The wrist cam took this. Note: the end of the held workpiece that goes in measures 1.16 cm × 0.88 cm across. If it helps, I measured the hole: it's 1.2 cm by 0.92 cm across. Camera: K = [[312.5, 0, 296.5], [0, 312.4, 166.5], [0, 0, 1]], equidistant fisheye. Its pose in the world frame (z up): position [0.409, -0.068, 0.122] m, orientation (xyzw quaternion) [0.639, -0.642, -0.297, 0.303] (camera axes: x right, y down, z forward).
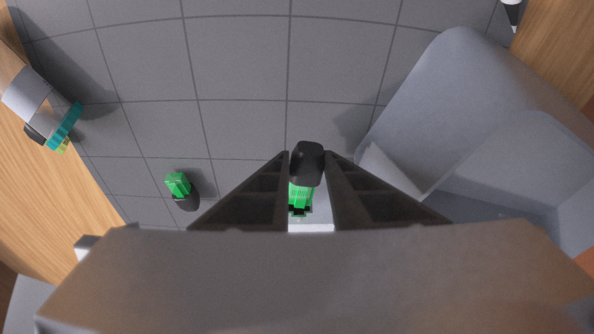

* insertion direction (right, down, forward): [0.00, 0.64, 0.77]
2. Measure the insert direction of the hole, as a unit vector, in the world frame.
[-1.00, 0.00, 0.00]
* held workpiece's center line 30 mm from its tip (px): [309, 152]
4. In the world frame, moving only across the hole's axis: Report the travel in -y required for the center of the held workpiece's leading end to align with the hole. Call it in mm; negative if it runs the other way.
0.0
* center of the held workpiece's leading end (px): [298, 200]
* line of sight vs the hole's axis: 33 degrees
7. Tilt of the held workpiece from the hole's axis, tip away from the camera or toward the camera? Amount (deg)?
toward, 15 degrees
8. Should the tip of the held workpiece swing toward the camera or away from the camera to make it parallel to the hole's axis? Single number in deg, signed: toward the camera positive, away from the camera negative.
-15
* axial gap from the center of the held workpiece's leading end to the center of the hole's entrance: 4.3 mm
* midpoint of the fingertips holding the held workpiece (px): [306, 160]
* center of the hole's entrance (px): [298, 205]
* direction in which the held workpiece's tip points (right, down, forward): [-0.16, 0.80, 0.58]
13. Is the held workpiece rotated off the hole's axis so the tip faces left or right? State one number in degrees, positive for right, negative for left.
-9
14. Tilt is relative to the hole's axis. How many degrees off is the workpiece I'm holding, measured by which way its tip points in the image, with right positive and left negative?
-9°
